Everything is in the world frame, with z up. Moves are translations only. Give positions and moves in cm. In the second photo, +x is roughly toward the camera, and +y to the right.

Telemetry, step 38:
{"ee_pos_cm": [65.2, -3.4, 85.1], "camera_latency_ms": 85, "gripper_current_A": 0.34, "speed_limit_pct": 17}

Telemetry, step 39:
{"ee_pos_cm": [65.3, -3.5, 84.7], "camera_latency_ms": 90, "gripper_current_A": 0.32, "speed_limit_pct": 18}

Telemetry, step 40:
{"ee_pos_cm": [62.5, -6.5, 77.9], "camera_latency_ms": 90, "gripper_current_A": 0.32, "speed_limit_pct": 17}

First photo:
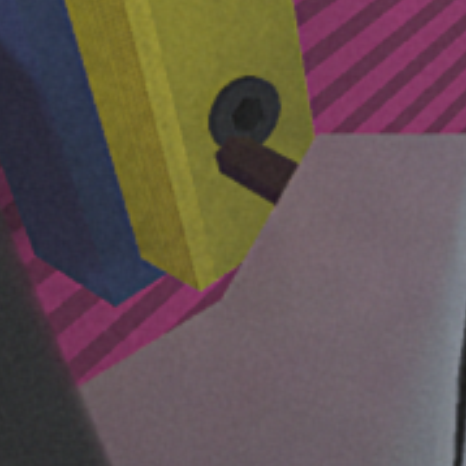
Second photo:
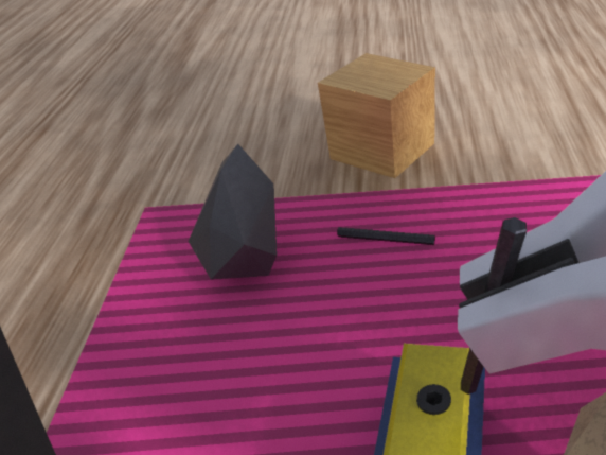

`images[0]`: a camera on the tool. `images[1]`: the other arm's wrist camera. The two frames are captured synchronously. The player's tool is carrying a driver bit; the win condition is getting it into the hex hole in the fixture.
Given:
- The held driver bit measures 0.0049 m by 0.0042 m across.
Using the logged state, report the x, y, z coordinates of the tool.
[62.5, -6.5, 77.9]

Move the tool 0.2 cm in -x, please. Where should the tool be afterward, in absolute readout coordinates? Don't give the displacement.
[62.3, -6.5, 77.9]

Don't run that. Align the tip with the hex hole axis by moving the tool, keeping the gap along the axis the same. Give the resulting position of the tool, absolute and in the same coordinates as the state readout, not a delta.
[62.2, -7.4, 77.9]
